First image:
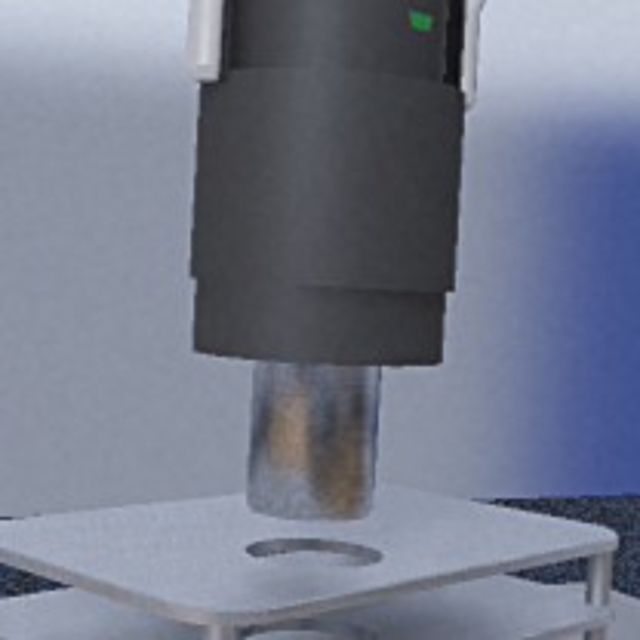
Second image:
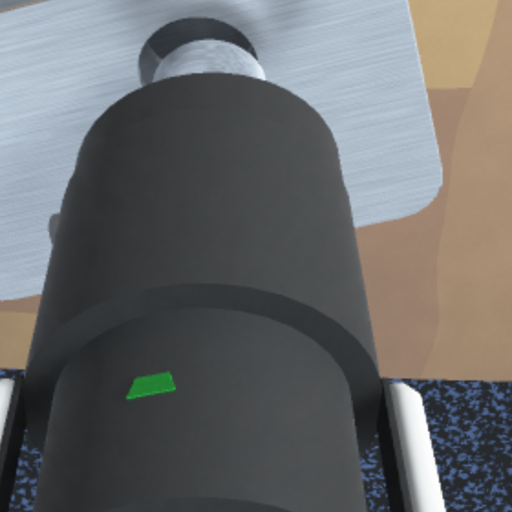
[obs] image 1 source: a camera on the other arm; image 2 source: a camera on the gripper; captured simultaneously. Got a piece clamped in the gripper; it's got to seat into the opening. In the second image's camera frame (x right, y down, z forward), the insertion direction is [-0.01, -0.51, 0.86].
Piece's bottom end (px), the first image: (309, 510)
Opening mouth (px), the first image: (314, 552)
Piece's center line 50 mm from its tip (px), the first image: (325, 221)
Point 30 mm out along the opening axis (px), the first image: (324, 381)
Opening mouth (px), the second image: (198, 69)
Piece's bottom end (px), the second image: (209, 85)
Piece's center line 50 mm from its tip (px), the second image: (205, 278)
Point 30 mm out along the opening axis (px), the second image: (194, 164)
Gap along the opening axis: 8 mm
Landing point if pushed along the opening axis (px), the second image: (210, 63)
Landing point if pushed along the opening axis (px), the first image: (306, 554)
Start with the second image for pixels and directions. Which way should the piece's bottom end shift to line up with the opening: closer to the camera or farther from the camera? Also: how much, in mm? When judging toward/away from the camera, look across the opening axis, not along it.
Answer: Farther, 1 mm
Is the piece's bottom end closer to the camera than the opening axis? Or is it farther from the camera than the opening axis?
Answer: Closer
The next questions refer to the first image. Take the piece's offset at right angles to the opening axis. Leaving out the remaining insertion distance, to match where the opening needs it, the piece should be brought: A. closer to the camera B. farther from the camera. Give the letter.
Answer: B
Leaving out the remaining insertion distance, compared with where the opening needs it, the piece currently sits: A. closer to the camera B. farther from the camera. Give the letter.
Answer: A
